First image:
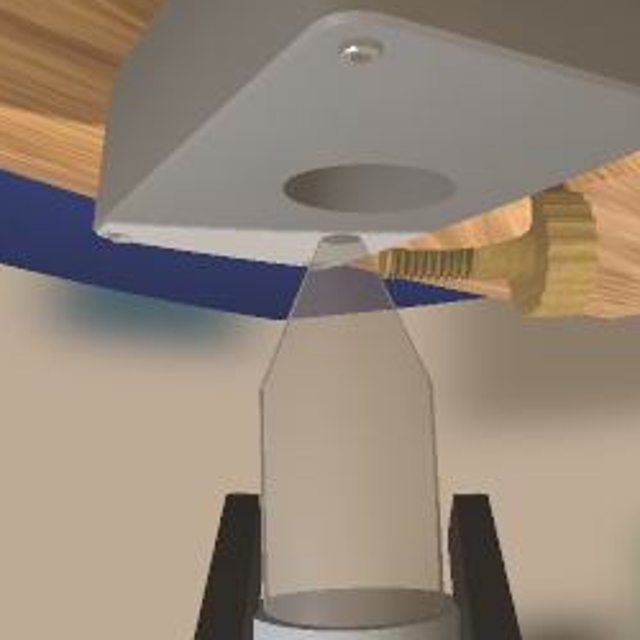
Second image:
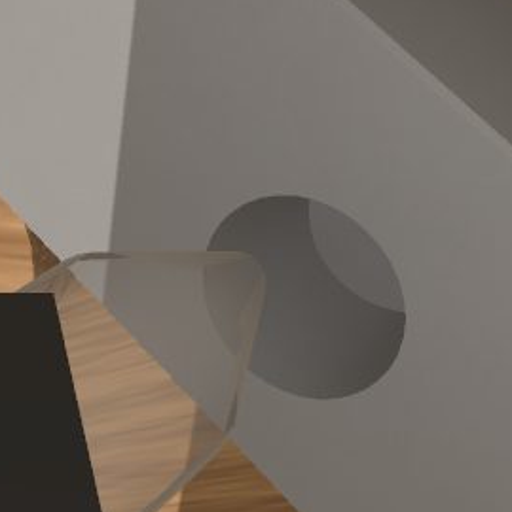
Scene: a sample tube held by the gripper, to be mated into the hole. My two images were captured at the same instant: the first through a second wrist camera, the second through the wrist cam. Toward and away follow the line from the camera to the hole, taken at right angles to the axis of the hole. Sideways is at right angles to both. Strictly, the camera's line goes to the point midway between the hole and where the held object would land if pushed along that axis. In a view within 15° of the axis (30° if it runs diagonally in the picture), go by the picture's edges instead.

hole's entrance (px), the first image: (369, 191)
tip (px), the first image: (341, 239)
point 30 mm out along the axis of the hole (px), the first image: (369, 390)
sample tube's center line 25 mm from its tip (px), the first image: (346, 401)
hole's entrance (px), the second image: (297, 300)
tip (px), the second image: (241, 276)
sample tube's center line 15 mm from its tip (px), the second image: (170, 332)
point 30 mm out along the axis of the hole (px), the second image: (153, 409)
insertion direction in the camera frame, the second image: [0.67, -0.40, 0.63]
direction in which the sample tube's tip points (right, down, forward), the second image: [0.66, -0.44, 0.61]
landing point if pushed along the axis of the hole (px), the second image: (269, 256)
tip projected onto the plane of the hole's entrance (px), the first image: (341, 198)

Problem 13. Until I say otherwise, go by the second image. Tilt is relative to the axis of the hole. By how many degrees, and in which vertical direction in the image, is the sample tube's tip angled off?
2° up

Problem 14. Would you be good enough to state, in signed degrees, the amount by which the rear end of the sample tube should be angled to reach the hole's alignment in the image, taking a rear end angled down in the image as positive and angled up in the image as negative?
-2°

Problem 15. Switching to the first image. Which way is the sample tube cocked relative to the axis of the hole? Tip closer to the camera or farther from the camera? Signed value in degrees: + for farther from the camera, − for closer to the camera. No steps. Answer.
+1
